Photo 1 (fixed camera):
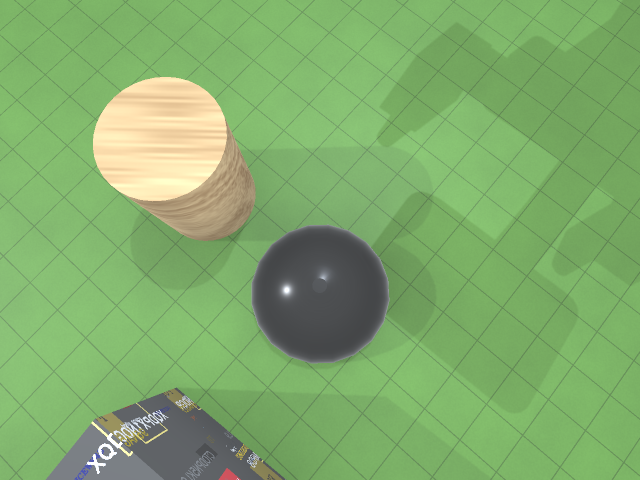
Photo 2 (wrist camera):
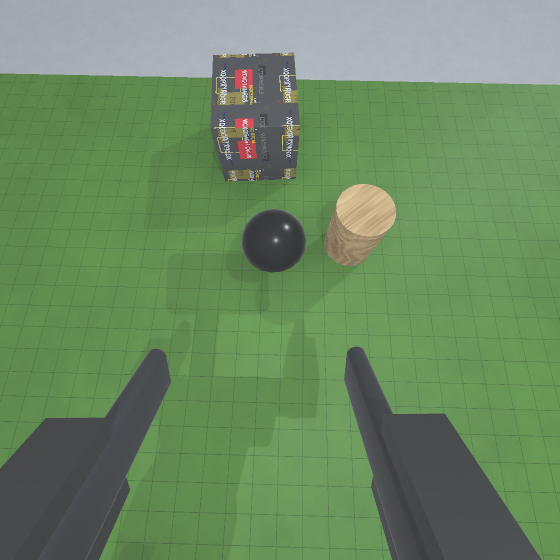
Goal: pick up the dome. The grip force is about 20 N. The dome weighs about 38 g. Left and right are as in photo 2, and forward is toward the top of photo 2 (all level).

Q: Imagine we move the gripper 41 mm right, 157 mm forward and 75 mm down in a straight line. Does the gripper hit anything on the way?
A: Yes.
